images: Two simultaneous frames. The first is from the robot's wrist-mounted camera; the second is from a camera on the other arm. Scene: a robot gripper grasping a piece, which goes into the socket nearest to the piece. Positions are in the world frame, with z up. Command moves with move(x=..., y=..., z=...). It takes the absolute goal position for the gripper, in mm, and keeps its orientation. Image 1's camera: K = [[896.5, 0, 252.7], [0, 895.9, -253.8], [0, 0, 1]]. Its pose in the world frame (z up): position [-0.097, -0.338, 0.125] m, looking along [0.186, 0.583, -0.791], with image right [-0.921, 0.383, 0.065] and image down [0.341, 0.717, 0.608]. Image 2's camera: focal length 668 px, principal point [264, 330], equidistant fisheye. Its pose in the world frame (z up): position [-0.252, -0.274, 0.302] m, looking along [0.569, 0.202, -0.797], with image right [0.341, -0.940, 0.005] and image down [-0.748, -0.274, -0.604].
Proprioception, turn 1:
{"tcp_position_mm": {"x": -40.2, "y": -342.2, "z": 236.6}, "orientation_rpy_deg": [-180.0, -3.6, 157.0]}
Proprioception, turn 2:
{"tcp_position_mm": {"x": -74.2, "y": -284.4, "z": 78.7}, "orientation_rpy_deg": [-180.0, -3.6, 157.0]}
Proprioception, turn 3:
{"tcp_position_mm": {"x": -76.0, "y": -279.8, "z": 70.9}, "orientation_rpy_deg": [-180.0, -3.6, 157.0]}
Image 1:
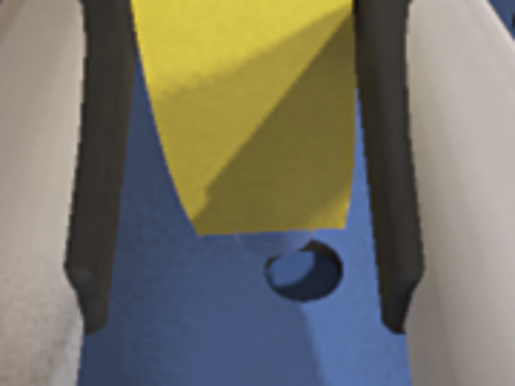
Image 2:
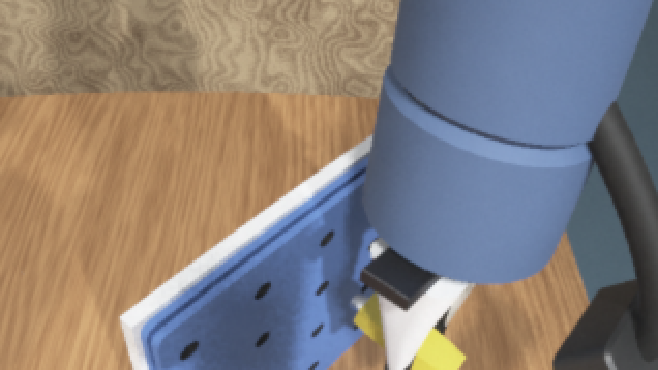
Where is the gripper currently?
{"x": -76.0, "y": -279.8, "z": 70.9}

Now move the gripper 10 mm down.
move(x=-76.0, y=-279.8, z=60.9)

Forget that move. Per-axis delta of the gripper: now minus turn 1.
{"x": -35.8, "y": 62.4, "z": -165.7}

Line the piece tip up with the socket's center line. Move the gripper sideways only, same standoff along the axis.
move(x=-79.6, y=-278.3, z=69.0)
